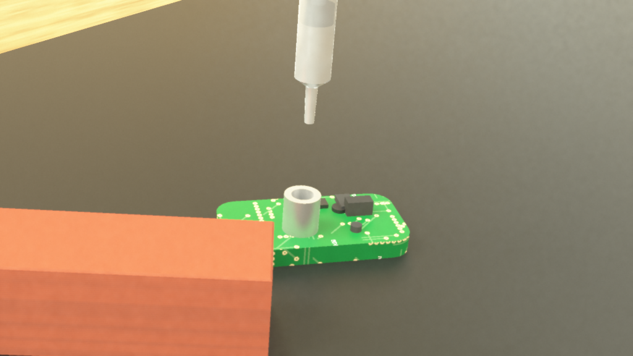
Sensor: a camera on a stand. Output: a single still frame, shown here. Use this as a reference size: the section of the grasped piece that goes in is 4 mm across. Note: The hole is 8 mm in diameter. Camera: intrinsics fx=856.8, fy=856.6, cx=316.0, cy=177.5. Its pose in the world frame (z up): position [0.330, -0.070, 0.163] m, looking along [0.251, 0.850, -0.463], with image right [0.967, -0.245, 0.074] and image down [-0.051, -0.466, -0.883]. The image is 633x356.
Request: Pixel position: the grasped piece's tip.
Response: [309, 122]
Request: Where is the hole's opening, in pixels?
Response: [302, 194]
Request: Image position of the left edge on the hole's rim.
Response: [291, 193]
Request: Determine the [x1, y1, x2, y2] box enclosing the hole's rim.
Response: [291, 188, 314, 200]
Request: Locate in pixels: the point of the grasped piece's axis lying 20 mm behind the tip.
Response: [313, 64]
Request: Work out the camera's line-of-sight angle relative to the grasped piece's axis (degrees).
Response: 66.2
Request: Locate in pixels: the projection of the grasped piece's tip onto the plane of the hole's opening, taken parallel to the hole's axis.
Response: [303, 196]
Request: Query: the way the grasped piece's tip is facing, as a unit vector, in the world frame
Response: [0.00, 0.00, -1.00]
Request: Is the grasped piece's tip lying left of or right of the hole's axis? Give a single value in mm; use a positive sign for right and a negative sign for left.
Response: 0.3
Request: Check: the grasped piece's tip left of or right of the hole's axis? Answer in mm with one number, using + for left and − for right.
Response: -0.3
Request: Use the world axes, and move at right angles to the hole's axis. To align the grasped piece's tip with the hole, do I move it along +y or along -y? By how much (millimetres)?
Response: 1.5 mm +y
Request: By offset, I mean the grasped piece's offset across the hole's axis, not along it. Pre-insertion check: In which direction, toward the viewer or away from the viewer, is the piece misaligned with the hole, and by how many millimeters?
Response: Toward the viewer, 1.5 mm
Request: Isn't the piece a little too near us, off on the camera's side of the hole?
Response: Yes
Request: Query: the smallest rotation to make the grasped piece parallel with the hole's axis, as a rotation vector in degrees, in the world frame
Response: [0, 0, 0]
